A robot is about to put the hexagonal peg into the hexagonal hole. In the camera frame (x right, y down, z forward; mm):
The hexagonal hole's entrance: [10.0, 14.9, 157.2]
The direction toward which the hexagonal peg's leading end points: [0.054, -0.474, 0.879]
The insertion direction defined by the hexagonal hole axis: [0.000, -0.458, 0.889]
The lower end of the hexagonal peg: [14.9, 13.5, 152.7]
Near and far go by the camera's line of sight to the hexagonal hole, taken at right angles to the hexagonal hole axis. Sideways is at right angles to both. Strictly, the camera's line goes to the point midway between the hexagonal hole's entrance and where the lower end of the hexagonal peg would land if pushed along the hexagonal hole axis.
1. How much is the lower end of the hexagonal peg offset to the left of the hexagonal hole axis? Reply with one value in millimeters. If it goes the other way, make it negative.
-5.4
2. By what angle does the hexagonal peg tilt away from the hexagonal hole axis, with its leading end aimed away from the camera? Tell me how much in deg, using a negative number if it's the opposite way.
-1
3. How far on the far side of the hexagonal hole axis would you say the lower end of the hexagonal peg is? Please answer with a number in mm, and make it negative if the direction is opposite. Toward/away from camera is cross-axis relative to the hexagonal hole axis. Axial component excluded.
-2.5
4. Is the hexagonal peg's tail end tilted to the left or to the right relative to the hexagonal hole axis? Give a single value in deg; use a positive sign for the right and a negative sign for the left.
-3
